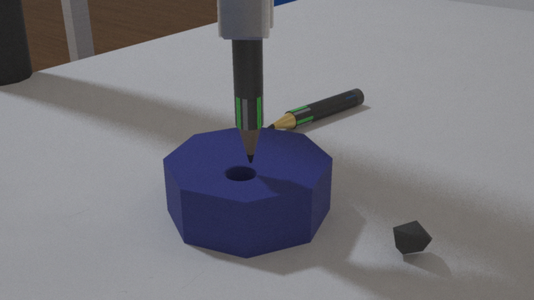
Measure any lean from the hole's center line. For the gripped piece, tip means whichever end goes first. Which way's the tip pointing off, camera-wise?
Away from the camera.
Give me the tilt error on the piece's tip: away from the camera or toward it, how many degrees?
Away from the camera, 5.5°
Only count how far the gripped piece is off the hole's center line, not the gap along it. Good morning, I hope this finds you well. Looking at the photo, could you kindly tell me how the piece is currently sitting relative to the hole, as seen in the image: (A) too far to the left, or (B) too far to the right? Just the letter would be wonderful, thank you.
B
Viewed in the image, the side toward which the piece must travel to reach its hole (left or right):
Left
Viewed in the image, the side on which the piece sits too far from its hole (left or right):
Right
